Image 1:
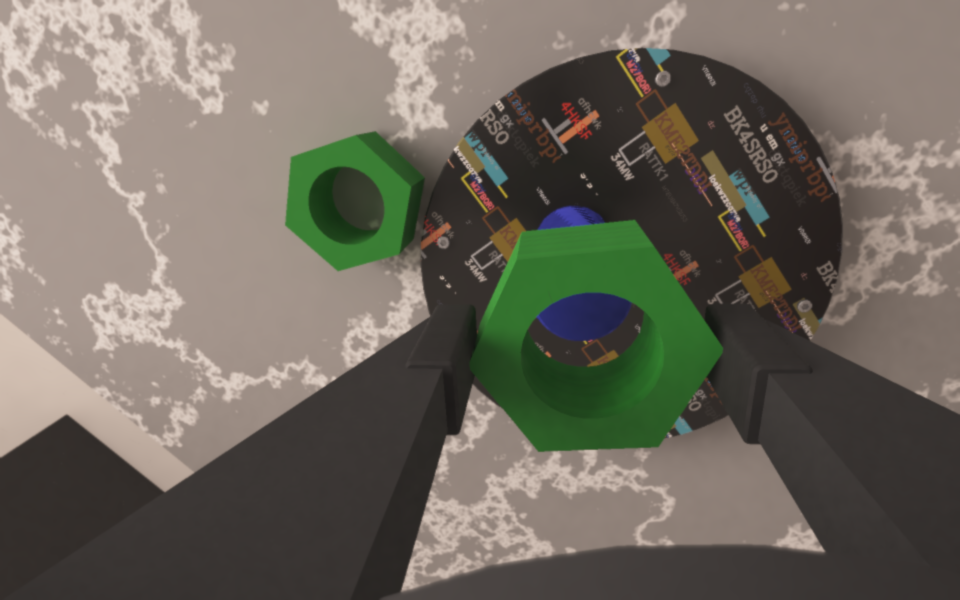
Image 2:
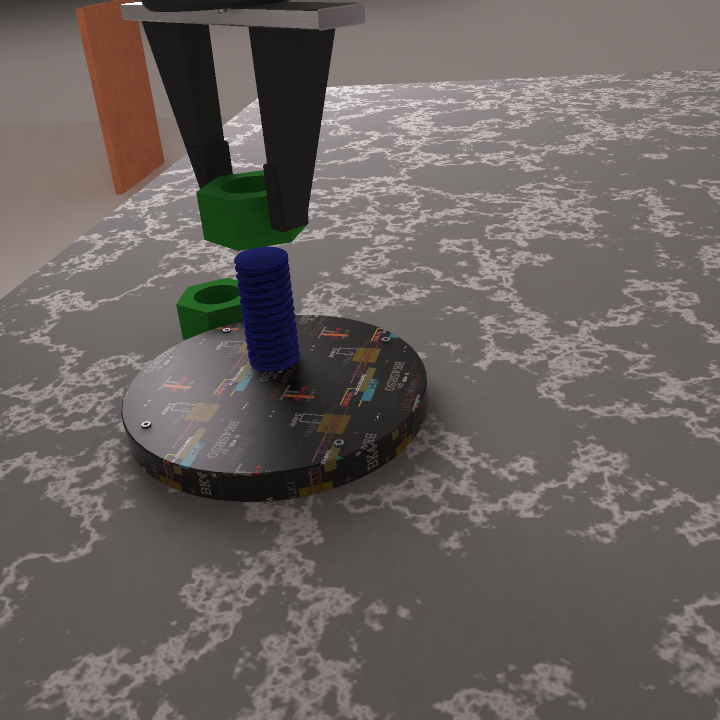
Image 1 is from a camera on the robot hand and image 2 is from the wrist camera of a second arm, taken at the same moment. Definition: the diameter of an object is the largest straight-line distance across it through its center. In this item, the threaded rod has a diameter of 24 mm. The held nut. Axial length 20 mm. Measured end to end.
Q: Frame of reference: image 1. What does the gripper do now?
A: It's lined up and straight, so slide it straight on.

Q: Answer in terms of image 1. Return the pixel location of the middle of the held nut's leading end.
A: (583, 314)

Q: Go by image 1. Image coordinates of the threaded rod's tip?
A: (581, 297)

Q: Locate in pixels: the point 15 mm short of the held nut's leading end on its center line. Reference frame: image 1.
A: (588, 345)

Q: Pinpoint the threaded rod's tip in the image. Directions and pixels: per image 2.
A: (260, 255)

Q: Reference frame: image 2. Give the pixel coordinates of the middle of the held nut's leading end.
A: (257, 231)

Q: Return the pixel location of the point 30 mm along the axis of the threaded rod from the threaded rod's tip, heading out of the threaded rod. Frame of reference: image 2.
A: (251, 186)

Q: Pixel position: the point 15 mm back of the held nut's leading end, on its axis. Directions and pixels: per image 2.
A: (252, 197)

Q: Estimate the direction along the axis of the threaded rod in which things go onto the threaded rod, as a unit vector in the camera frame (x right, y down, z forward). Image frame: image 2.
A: [0.07, 0.87, 0.48]

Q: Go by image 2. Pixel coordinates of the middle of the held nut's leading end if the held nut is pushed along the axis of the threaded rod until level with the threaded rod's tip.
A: (260, 255)

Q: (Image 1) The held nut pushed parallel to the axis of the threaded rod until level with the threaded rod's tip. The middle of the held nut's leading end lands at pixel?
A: (580, 297)

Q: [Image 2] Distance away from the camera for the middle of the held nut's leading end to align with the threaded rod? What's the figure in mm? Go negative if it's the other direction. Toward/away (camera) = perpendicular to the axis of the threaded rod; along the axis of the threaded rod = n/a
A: -0.2

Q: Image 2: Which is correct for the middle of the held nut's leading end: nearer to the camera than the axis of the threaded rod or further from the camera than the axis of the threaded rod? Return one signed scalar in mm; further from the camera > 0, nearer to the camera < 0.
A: 0.2

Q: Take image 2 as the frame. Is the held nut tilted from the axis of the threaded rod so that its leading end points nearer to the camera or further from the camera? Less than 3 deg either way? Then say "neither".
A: neither

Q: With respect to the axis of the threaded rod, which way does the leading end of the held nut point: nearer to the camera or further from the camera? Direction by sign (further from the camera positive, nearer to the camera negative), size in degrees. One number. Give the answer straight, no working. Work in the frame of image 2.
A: 0
